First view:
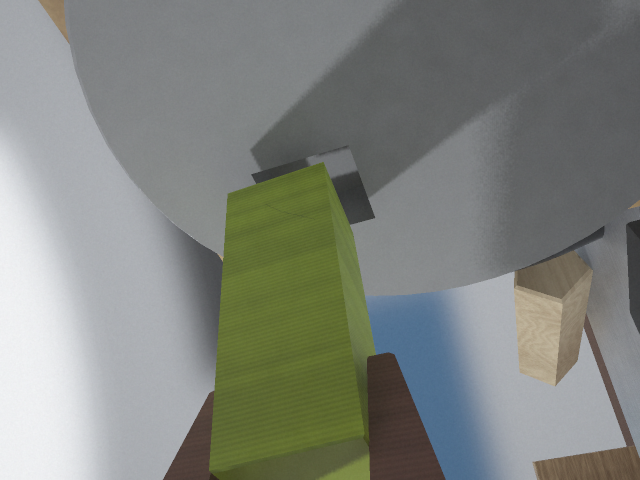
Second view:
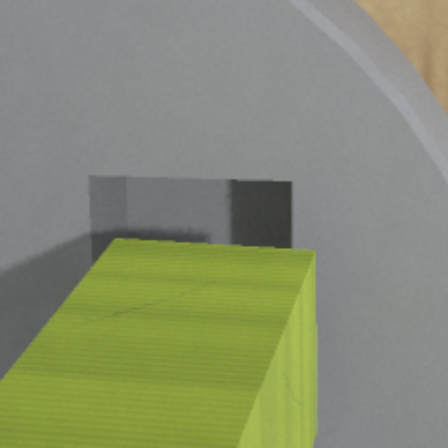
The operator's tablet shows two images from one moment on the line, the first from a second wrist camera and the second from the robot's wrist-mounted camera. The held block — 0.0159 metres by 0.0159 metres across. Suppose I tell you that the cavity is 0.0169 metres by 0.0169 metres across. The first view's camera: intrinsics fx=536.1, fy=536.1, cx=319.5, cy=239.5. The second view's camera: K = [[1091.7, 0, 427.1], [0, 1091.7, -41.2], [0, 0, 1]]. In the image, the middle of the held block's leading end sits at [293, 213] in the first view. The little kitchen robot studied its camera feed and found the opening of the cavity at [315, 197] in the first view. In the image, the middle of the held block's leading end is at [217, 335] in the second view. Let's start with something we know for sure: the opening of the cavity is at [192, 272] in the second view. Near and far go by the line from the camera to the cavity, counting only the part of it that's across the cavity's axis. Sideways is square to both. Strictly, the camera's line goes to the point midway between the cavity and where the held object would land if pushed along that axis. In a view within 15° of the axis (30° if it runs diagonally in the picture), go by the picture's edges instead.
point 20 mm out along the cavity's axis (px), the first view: [319, 285]
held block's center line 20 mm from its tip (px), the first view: [299, 307]
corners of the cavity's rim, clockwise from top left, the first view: [250, 174], [348, 145], [375, 218], [288, 241]
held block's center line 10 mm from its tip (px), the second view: [178, 412]
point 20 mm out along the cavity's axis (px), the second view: [119, 419]
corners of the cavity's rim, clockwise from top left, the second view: [88, 175], [292, 181], [293, 367], [97, 360]
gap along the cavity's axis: 5.4 mm
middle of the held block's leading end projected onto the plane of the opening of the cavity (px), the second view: [231, 300]
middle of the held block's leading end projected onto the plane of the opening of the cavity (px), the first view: [293, 192]
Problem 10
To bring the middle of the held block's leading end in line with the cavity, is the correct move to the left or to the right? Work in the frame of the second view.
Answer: left
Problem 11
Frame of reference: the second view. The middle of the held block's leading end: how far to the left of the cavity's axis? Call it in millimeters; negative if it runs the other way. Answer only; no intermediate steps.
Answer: -4.0
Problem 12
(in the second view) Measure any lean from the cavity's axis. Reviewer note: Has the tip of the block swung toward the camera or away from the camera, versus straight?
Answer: The tip has swung 2° toward the camera.
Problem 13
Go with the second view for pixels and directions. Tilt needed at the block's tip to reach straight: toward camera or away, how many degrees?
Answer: Away, 2°
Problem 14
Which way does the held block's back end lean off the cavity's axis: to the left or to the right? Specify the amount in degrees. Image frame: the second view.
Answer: 3° left
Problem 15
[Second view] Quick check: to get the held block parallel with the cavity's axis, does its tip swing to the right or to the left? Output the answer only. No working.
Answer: left
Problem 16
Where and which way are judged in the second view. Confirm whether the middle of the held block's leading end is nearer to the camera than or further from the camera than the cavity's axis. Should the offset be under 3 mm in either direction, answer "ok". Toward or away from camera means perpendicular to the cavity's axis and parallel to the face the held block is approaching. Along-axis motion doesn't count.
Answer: ok
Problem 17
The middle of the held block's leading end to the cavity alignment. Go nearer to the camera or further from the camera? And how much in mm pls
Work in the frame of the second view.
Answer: 0.9 mm nearer
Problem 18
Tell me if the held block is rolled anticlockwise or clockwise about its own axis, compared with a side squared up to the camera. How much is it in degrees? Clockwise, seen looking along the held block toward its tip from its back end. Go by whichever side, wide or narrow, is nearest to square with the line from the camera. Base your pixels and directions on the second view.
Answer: 25° anticlockwise
